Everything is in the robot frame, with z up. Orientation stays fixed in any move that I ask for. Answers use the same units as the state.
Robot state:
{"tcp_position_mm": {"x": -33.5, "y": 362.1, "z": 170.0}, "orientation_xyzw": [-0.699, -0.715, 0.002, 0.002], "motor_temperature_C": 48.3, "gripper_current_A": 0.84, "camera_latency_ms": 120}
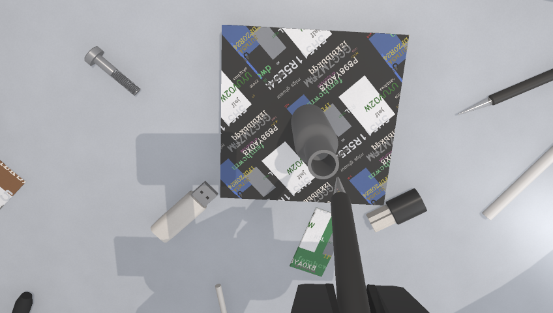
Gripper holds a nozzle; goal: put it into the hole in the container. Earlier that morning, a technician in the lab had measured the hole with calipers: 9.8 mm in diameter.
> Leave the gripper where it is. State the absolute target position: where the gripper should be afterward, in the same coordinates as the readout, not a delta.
{"x": -33.5, "y": 362.1, "z": 170.0}

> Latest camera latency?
120 ms
